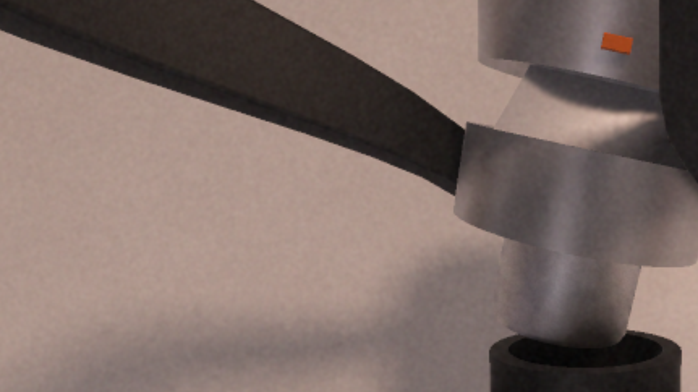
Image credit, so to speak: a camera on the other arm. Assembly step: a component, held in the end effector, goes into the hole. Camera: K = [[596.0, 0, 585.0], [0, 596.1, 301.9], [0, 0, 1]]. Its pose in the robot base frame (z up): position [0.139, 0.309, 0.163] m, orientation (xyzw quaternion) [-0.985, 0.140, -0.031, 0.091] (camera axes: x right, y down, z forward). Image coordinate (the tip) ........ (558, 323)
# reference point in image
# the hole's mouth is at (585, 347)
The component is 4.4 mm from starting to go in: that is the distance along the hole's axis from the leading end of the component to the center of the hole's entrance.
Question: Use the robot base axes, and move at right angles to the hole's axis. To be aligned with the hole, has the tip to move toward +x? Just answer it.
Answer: yes
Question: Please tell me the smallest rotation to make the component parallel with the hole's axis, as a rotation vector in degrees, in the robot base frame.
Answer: [-7, -2, 11]
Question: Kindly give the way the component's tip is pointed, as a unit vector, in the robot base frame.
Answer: [-0.43, -0.79, -0.44]
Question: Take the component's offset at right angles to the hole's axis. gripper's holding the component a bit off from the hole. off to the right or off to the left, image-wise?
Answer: to the left
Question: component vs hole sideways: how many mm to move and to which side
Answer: 6 mm, right
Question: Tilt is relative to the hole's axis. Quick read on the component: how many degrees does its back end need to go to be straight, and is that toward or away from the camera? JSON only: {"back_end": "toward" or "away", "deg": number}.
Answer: {"back_end": "away", "deg": 6}
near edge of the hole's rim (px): (587, 367)
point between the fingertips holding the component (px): (600, 182)
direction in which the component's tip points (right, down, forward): [-0.20, 0.94, 0.26]
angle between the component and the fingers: 70°
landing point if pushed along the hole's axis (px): (558, 343)
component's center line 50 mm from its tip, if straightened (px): (556, 79)
